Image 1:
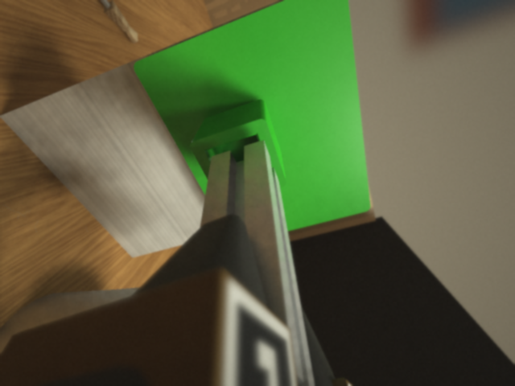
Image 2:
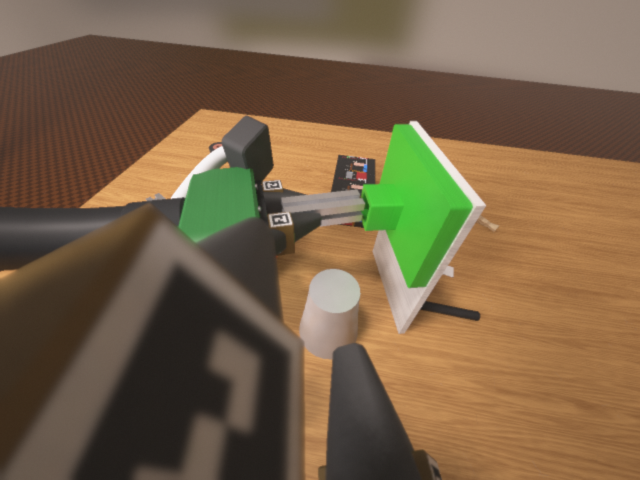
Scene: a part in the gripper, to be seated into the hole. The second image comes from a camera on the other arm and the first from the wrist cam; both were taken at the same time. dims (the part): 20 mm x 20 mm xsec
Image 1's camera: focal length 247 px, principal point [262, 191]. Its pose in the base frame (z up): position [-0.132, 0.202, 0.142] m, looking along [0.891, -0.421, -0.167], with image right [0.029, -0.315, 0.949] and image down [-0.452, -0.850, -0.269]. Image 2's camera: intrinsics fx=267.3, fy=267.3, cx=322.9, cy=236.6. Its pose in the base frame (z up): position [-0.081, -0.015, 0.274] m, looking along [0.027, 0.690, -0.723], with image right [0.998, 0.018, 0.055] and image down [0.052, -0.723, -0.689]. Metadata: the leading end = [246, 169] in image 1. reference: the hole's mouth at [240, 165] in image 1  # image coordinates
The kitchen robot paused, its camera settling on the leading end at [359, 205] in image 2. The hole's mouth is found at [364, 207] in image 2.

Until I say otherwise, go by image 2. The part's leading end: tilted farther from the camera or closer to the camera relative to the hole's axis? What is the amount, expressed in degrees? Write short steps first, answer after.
If it were straight, the part would be seen about 75° from end-on
It's seen about 69° from end-on
Its back end leans 75 - 69 = 6° closer to the camera, so its leading end points farther from the camera
Final answer: Farther, 6 deg
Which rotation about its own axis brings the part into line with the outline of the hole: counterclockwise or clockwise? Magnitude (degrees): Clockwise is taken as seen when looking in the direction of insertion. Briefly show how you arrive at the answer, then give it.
Across its leading end, its midline runs from [357, 213] to [361, 196]
Matched to the hole, that would run from [357, 213] to [361, 196]
So it's rolled about 0°
Final answer: 0 deg
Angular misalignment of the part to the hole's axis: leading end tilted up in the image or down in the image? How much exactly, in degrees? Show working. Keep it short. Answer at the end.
Leading end at [359, 205]
50 mm back along its center line: [304, 212]
If it were straight, that would be at [303, 207]
The difference has a component of 4.9 px down in the image
At about 1.17 px/mm, that's 4.9 / 1.17 = 4.2 mm
Its back end leans asin(4.2 / 50) = 5° that way, so its leading end points up in the image
Final answer: Up, 5 deg
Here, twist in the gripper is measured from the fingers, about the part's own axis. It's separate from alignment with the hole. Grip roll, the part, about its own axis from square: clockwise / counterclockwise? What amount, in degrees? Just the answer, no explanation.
Clockwise, 7 deg
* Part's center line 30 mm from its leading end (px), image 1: [248, 230]
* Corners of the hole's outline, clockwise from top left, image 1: [206, 151], [256, 135], [272, 179], [227, 192]
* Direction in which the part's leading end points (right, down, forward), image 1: [-0.06, -0.66, 0.75]
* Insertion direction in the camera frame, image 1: [-0.01, -0.56, 0.83]
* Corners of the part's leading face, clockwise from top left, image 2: [357, 189], [365, 203], [361, 220], [353, 206]
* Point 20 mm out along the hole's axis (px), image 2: [342, 208]
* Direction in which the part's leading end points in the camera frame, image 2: [0.97, -0.14, 0.21]
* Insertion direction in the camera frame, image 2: [0.99, -0.05, 0.12]
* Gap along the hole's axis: 5.4 mm
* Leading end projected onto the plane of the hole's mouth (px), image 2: [365, 205]
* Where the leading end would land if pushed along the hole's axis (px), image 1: [247, 162]
